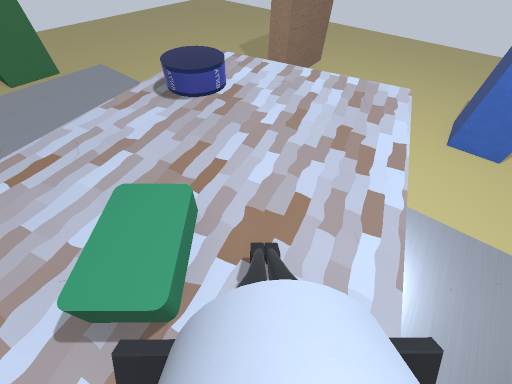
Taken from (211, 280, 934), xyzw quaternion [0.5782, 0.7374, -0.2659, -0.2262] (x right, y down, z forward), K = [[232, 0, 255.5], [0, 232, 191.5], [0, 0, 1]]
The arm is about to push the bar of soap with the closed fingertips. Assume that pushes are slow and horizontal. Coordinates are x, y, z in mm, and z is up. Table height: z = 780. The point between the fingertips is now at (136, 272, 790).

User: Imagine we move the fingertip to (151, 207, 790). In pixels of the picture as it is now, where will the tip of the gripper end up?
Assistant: (166, 246)

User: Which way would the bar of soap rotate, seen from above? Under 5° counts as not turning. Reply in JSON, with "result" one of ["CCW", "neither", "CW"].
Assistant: {"result": "neither"}
